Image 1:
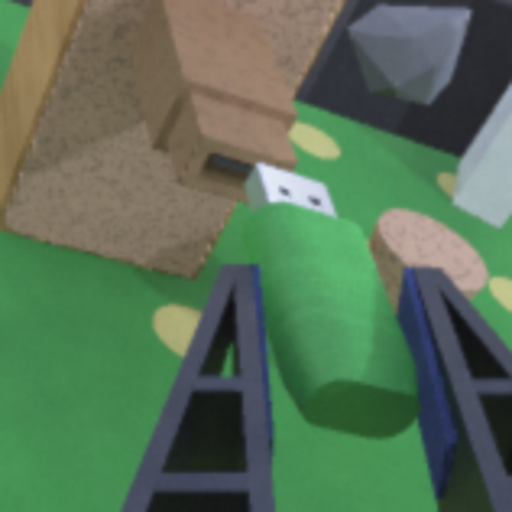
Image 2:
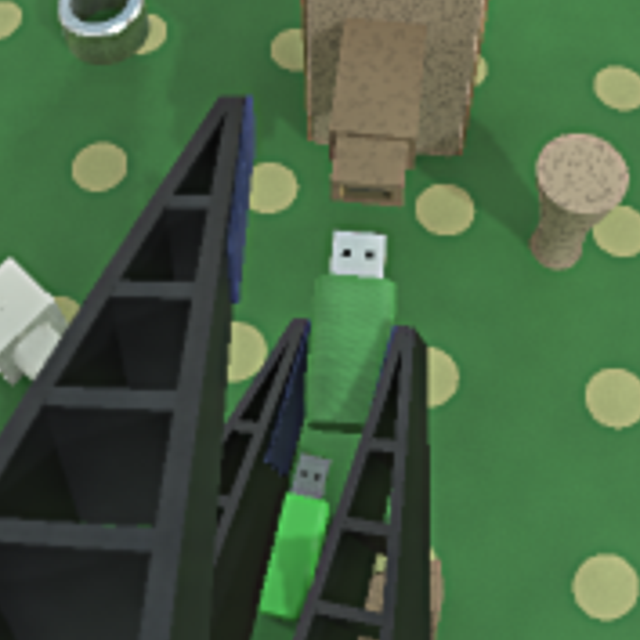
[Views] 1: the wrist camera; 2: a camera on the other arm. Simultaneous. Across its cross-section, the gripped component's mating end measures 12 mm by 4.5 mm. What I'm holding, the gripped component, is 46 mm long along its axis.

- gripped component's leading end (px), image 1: (284, 184)
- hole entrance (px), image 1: (237, 174)
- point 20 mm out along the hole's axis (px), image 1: (259, 247)
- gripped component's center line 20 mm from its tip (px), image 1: (314, 272)
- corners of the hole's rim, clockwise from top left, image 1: (209, 151), (277, 172), (264, 196), (197, 176)
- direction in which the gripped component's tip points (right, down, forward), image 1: [-0.16, -0.71, 0.69]
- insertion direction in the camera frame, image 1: [-0.15, -0.67, 0.73]
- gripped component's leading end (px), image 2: (359, 236)
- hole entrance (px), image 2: (367, 194)
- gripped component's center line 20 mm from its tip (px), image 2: (353, 316)
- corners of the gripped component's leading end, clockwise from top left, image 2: (334, 229), (386, 234), (384, 242), (333, 238)
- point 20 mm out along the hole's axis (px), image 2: (358, 266)
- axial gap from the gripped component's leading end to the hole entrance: 17.2 mm
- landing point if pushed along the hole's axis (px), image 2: (367, 172)
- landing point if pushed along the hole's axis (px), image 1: (263, 123)

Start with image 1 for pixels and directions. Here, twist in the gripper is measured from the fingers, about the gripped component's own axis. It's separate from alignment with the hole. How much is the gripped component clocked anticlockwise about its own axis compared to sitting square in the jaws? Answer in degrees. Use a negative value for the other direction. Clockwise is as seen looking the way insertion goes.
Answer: -25

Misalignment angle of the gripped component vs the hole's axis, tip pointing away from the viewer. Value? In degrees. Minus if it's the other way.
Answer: -3

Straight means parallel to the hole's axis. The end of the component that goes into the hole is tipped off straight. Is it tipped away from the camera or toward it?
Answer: toward

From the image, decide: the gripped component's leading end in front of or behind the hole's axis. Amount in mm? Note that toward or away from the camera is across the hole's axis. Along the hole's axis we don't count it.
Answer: 7.7 mm in front

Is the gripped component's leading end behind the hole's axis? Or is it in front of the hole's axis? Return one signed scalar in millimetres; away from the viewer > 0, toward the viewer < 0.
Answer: -7.7

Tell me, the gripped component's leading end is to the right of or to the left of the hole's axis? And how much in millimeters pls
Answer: 6.5 mm right

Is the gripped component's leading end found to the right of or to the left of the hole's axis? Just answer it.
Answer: right
